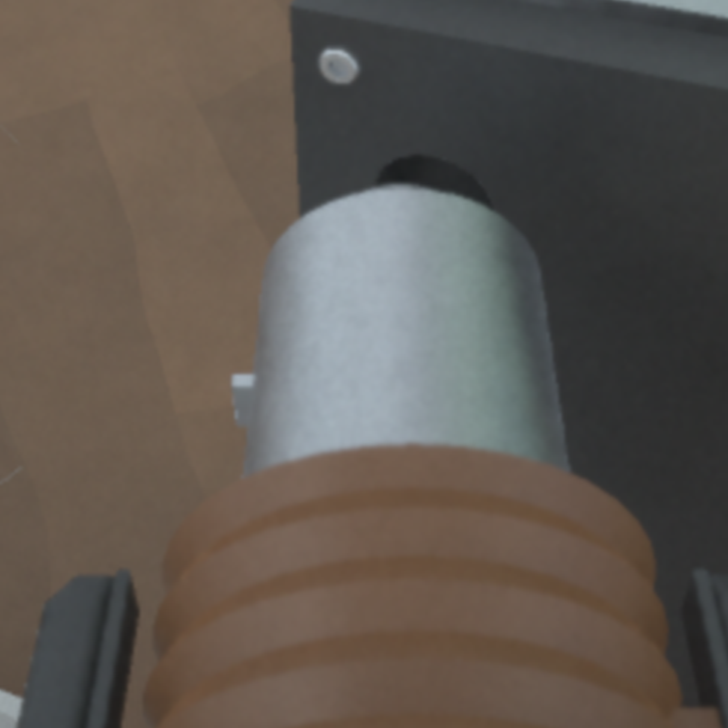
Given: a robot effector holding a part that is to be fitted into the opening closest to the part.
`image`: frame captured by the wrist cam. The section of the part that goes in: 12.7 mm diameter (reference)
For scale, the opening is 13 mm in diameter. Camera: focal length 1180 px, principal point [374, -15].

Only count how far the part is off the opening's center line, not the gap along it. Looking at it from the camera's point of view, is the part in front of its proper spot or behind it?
front
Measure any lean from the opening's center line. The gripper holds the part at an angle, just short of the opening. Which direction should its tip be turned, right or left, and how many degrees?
Right, 20 degrees
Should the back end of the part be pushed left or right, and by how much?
Left, 20°
